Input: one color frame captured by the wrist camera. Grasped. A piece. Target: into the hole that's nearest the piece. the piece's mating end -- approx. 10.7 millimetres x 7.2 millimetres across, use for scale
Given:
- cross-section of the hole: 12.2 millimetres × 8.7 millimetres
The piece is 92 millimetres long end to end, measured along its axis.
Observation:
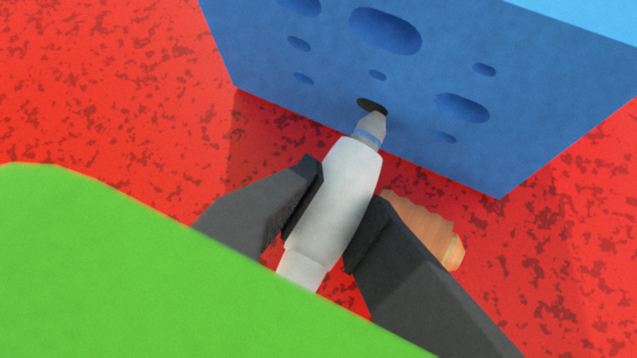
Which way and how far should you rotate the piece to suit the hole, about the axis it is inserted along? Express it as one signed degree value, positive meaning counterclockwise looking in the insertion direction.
+21°

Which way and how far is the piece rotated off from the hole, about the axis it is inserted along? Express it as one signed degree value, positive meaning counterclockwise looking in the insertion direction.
-21°

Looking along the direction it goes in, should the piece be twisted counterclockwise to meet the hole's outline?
Yes.

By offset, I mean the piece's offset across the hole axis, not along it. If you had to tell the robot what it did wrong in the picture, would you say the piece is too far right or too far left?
I'd say it's too far right.

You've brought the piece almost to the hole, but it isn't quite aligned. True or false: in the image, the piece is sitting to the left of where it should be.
False

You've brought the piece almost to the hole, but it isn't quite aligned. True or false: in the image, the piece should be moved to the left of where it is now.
True

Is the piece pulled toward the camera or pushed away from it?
pushed

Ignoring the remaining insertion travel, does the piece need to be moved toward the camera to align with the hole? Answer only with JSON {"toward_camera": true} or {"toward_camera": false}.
{"toward_camera": true}

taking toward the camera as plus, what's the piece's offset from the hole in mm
-3 mm
